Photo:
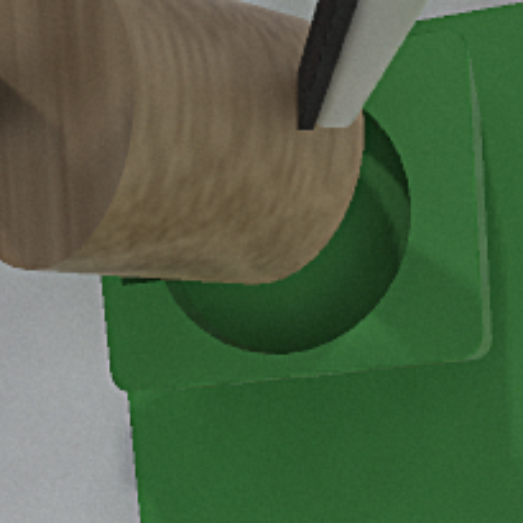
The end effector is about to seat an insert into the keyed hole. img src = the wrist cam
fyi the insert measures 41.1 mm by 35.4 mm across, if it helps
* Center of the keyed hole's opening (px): (278, 221)
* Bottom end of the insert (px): (261, 153)
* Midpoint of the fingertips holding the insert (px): (145, 102)
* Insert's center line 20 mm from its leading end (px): (157, 135)
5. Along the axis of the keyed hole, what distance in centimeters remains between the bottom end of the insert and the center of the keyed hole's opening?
Can't tell exactly from nearly end-on: probably 0.20 to 2.30 cm. A side view would help.
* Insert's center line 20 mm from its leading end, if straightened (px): (229, 128)
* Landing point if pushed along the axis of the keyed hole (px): (277, 165)
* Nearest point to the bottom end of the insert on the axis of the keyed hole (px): (261, 212)
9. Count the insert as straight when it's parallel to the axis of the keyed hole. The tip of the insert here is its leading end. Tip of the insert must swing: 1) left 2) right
1
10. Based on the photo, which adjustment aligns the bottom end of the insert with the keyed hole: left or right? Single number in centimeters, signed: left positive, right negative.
-0.02
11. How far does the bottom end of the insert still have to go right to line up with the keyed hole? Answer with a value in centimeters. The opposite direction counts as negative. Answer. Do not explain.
+0.02
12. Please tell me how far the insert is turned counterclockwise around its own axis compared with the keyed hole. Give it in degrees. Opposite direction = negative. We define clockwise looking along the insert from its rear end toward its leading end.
-1
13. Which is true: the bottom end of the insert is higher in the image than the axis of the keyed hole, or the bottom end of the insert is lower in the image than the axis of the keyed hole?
Higher
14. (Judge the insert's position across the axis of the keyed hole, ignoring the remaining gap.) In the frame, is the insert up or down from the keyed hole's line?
It's up from the line in the frame.
